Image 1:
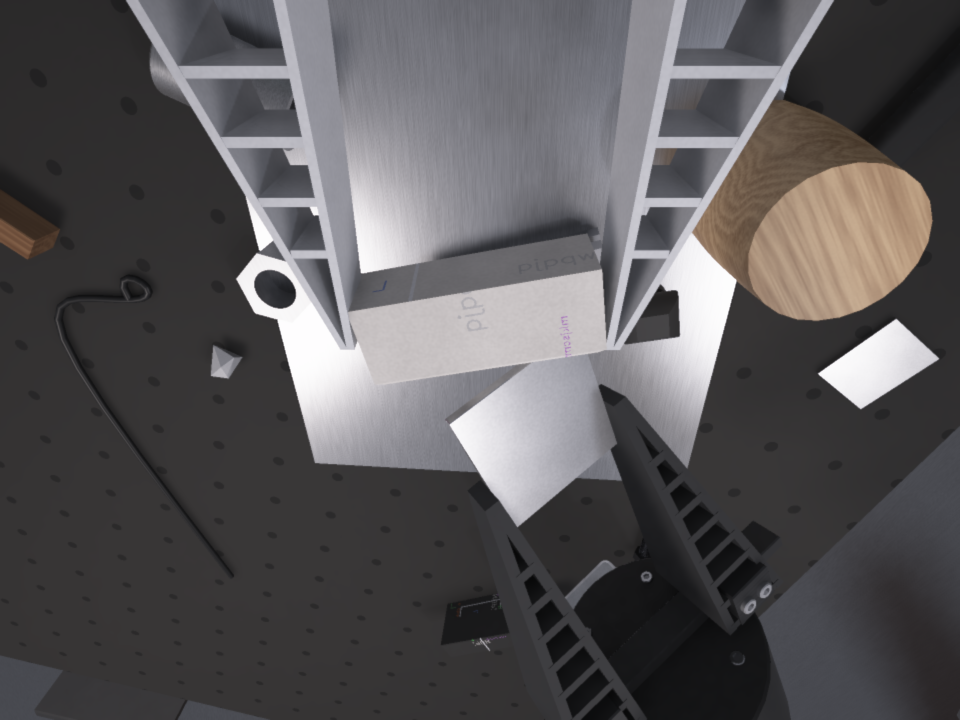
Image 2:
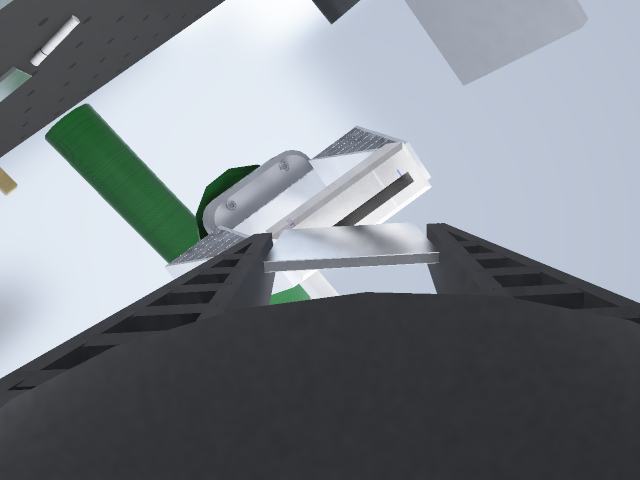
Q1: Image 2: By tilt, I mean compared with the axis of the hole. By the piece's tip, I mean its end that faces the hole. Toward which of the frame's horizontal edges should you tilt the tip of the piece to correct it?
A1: Toward the bottom edge
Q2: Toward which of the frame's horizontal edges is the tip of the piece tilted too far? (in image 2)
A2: Toward the top edge
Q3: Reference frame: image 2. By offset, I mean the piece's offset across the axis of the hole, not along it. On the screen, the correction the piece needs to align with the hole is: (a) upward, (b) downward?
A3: (a) upward
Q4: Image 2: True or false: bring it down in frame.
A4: False
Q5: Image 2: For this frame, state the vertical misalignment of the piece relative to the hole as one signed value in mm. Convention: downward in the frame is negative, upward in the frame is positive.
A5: -4.6 mm
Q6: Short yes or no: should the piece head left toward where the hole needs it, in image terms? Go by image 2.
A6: No
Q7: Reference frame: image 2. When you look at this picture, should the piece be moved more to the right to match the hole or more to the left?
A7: right
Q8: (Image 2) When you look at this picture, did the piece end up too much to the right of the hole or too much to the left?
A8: left
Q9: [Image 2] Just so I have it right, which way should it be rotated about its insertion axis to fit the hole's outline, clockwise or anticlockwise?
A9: Anticlockwise
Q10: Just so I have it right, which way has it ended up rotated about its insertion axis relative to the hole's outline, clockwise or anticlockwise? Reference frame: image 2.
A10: Clockwise
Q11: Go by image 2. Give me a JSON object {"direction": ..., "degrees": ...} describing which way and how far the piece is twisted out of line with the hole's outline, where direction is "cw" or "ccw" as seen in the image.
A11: {"direction": "cw", "degrees": 31}
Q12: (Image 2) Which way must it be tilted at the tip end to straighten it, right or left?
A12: left
